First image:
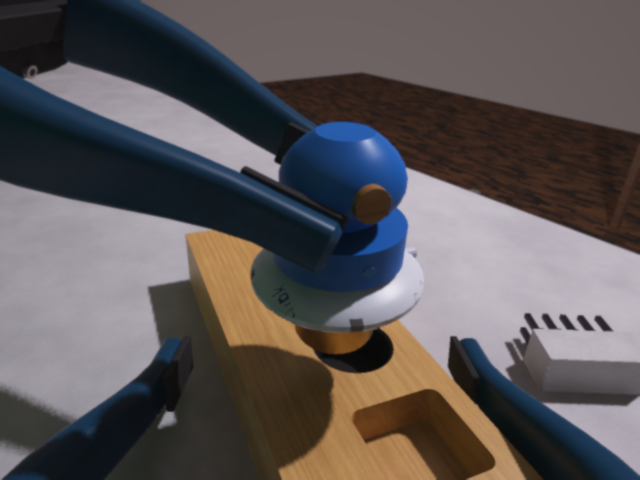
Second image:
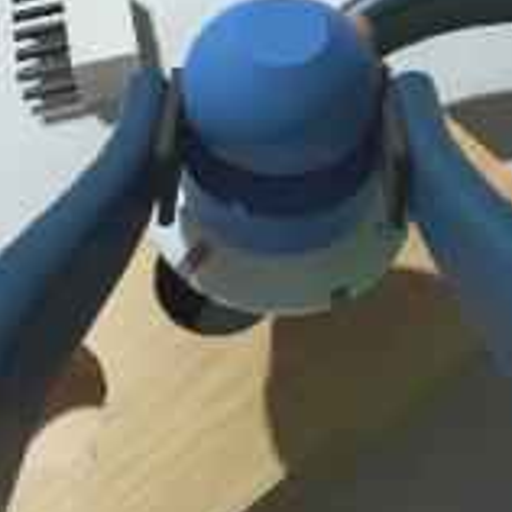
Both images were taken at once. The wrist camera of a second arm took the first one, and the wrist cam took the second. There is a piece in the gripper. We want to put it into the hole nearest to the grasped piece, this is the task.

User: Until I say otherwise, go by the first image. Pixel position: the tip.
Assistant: (333, 327)
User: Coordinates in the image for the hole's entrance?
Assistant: (352, 344)
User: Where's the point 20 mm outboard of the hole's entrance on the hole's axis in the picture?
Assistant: (357, 298)
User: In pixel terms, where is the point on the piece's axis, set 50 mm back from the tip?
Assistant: (342, 184)
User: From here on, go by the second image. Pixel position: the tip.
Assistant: (279, 247)
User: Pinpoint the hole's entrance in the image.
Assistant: (220, 271)
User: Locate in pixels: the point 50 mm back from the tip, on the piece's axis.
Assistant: (280, 87)
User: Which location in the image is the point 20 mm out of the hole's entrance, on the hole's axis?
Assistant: (212, 218)
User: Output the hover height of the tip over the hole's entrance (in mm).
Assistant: 16.6 mm
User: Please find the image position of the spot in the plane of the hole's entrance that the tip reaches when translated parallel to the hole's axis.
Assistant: (283, 291)
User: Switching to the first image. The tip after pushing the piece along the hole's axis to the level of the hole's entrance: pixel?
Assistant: (330, 366)
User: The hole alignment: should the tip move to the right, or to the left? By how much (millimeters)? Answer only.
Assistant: Right, 6.9 mm
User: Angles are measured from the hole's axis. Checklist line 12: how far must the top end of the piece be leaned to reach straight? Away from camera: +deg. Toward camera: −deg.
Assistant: 3°
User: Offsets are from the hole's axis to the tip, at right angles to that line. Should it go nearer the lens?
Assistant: No
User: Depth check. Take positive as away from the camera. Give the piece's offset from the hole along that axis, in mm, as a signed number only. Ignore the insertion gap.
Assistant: -12.7
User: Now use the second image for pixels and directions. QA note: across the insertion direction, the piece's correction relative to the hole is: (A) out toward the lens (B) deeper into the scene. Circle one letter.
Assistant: B
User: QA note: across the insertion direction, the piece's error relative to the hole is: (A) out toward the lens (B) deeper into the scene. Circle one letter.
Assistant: A
